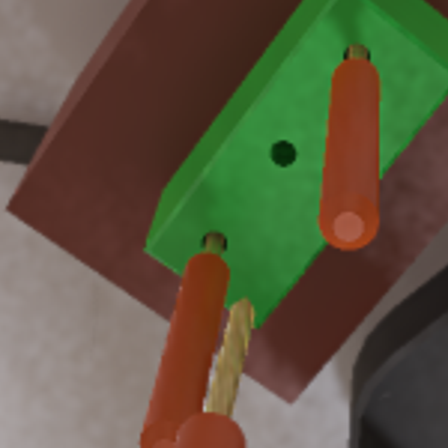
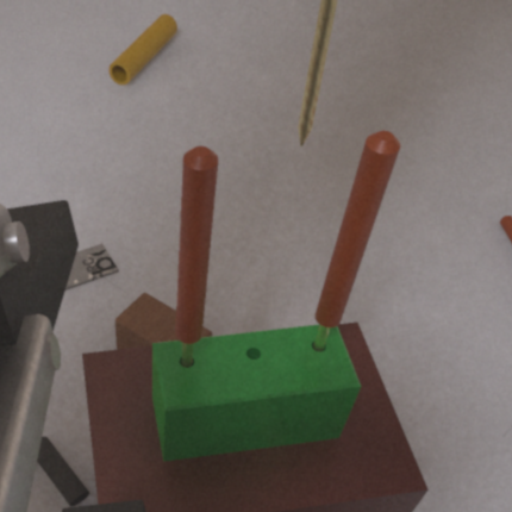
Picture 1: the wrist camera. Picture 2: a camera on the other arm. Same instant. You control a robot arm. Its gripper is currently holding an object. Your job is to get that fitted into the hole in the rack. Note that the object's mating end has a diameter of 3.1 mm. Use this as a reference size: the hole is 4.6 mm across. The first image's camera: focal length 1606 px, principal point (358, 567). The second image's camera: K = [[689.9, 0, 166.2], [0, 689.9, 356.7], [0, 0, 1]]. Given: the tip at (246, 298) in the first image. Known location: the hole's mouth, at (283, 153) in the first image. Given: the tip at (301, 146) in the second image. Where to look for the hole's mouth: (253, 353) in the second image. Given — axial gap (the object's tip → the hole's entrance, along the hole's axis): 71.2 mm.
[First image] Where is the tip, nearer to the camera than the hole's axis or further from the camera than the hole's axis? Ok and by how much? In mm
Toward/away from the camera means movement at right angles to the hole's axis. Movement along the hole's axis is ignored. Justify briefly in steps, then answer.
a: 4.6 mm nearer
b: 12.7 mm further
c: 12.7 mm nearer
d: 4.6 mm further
The first image: tip at (246, 298), hole at (283, 153)
The second image: tip at (301, 146), hole at (253, 353)
Let g be the gap along the axis, d the offset away from the first image's camera, and s the offset to the right in the first image
s ≈ -1.9 mm
In the first image it looks 19.0 mm out along the axis: 0.33 g + 0.94 d + 0.01 s = 19.0
In the second image it looks 47.5 mm out along the axis: 0.62 g - 0.59 d - 0.52 s = 47.5
Solving: g = 70.7 mm, d = -4.6 mm
So: a

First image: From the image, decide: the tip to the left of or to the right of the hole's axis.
left

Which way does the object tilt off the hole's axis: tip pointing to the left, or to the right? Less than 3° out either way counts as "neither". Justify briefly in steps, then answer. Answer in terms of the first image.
Tip at (246, 298)
30 mm back along its center line: (221, 401)
If it were straight, that would be at (227, 404)
The difference has a component of 6.2 px to the left
At about 8.7 px/mm, that's 6.2 / 8.7 = 0.7 mm
Its back end leans asin(0.7 / 30) = 1° that way, so its tip points to the right
So: neither

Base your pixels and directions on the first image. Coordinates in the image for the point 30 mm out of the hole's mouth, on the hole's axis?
(273, 218)

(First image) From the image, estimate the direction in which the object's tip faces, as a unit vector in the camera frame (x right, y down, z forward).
[0.04, -0.54, 0.84]

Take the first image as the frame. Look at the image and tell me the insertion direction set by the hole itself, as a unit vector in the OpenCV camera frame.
[0.01, -0.55, 0.84]

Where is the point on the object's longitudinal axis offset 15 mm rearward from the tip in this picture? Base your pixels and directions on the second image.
(313, 83)

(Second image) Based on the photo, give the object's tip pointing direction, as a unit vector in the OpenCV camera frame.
[-0.01, 0.62, 0.78]

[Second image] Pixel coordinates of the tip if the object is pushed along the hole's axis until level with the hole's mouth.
(260, 342)

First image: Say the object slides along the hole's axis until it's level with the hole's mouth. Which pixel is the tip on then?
(276, 125)
